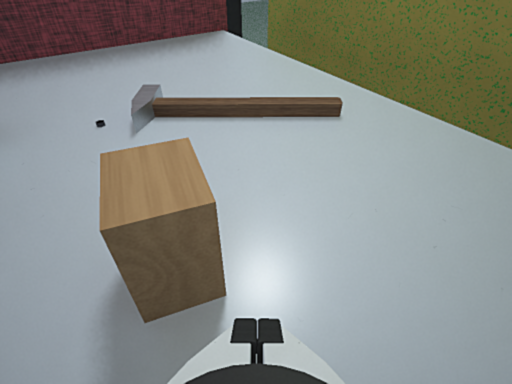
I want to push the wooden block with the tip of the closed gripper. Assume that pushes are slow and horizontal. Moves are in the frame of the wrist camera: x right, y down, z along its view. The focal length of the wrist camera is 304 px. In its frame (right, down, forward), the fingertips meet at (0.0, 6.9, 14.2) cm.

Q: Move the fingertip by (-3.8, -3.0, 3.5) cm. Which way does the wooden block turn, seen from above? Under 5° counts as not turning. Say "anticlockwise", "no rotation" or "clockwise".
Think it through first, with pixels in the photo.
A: The push goes from (257, 339) to (191, 258).
In the photo, it goes mostly up.
The center of mass is at (167, 228). Projected to the push's height, it's at (169, 235).
The push's line passes through the center of mass.
Pushing up, through the center of mass, slides it with almost no turn.
Answer: no rotation
